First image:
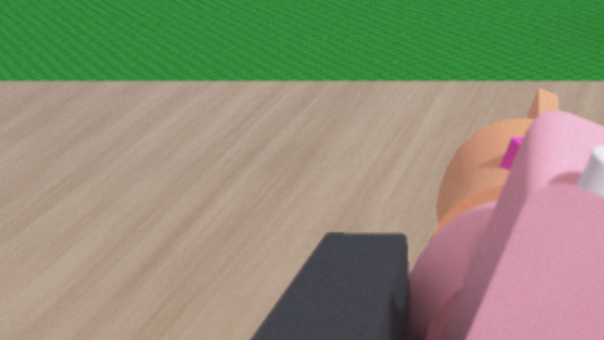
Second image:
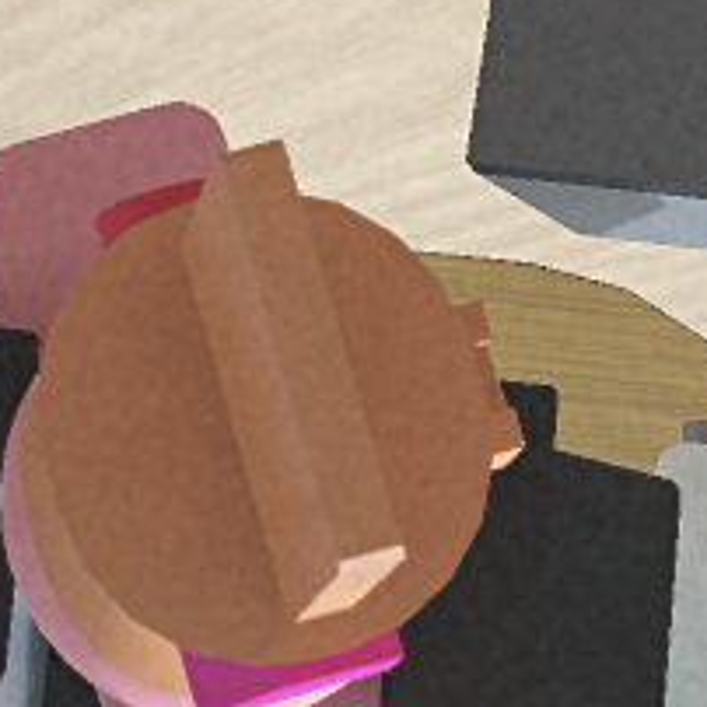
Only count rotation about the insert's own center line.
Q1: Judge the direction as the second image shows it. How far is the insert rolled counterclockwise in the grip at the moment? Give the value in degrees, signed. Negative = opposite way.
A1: 22
